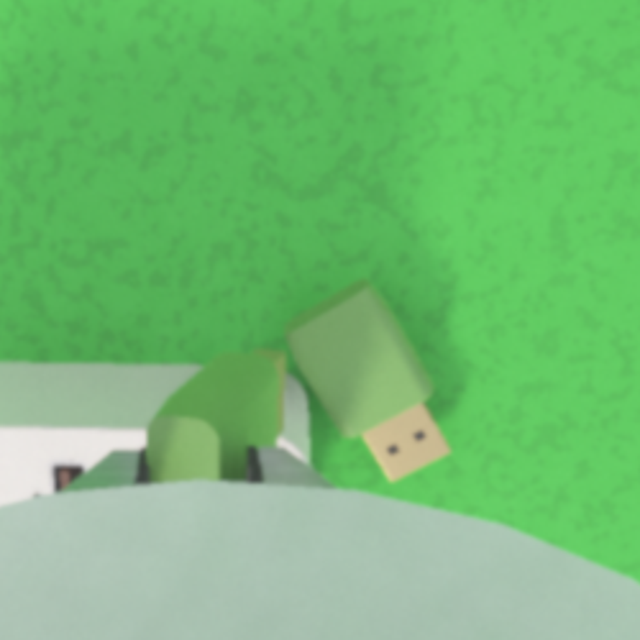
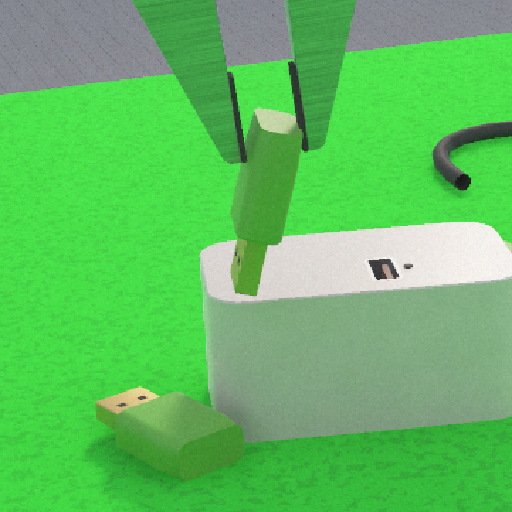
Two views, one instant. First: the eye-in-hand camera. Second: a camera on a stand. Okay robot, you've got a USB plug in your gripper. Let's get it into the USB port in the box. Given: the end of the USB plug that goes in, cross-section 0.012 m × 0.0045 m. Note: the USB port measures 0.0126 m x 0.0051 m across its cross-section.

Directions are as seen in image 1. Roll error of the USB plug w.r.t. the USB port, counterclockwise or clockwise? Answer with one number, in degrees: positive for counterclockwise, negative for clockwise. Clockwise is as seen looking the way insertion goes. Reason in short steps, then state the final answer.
Across its tip, its midline runs from (254, 388) to (285, 391)
Matched to the USB port, that would run from (254, 388) to (285, 391)
So it's rolled about 0°
So: 0
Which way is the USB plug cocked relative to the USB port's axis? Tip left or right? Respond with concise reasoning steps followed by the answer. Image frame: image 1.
Tip at (269, 390)
30 mm back along its center line: (197, 471)
If it were straight, that would be at (264, 479)
The difference has a component of 65.6 px left
At about 8.79 px/mm, that's 65.6 / 8.79 = 7.5 mm
Its rear end leans asin(7.5 / 30) = 14° that way, so its tip points right
So: right
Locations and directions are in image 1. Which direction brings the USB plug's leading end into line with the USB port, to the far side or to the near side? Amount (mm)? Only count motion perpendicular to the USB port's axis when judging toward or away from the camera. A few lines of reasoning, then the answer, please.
Image 1: tip at (269, 390), USB port at (70, 499)
Image 2: tip at (242, 284), USB port at (383, 269)
Let g be the gap along the axis, d the offset away from image 1's camera, and s the offset to the right in image 1
s ≈ 23.8 mm
In image 1 it looks -26.0 mm out along the axis: 0.49 g + 0.86 d - 0.14 s = -26.0
In image 2 it looks -2.1 mm out along the axis: 0.94 g + 0.34 d + 0.05 s = -2.1
Solving: g = 7.6 mm, d = -30.7 mm
So: far side, 30.7 mm
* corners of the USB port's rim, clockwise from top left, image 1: (52, 463), (83, 464), (88, 534), (57, 533)
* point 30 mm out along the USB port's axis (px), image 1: (22, 600)
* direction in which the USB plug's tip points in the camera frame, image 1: [0.36, -0.35, 0.86]
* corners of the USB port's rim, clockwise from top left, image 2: (367, 260), (390, 258), (400, 278), (376, 280)
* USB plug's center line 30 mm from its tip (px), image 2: (273, 143)
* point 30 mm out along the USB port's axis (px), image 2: (378, 135)
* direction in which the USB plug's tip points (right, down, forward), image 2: [-0.20, 0.93, 0.30]
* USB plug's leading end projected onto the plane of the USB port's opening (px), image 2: (245, 319)
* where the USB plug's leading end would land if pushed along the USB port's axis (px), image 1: (270, 373)
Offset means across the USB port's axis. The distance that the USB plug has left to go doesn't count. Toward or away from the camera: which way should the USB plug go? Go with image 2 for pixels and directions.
Away from the camera
